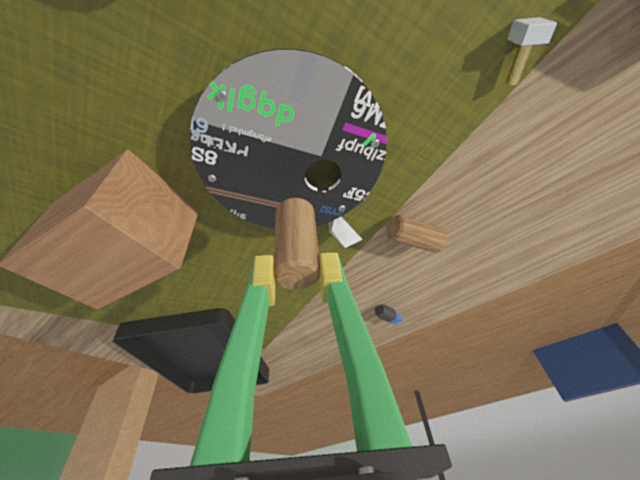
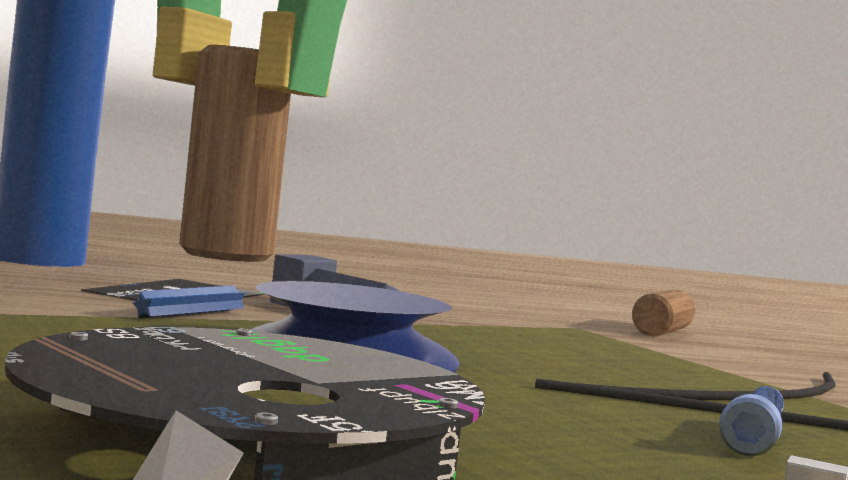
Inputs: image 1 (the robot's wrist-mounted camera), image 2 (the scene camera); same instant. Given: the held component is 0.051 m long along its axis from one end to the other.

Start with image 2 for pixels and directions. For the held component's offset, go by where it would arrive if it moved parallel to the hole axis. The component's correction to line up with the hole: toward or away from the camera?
Toward

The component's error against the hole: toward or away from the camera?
Away
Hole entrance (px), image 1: (323,176)
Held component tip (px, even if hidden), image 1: (294,211)
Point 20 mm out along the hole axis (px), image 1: (326,193)
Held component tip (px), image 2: (226,256)
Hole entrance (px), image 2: (289,392)
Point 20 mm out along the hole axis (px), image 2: (297,311)
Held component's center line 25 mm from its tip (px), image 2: (236,156)
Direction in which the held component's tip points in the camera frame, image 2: [-0.11, 0.99, 0.07]
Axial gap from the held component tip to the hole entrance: 30.9 mm
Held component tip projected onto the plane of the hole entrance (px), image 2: (213,378)
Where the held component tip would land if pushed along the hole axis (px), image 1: (293,182)

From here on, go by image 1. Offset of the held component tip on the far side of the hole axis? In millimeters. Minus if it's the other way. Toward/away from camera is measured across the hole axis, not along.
3.0

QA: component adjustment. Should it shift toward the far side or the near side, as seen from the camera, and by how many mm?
Near side, 3.0 mm
